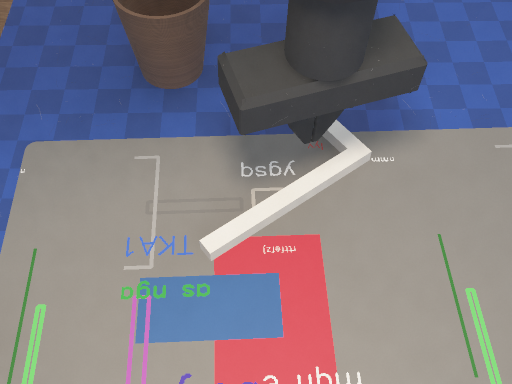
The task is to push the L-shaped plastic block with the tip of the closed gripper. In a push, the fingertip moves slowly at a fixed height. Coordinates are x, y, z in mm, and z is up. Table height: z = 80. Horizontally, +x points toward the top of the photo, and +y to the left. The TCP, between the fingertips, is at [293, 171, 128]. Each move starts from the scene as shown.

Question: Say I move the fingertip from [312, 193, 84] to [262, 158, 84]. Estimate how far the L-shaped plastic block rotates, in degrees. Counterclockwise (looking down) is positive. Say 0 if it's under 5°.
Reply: -18

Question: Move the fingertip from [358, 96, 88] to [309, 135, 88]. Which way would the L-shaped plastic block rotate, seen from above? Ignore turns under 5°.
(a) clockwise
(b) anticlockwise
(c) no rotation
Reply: c

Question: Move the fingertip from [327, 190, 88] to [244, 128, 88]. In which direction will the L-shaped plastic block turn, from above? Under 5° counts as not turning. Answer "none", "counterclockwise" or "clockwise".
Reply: clockwise

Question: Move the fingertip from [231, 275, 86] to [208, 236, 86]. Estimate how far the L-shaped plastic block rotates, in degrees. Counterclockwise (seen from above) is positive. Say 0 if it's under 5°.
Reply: 13
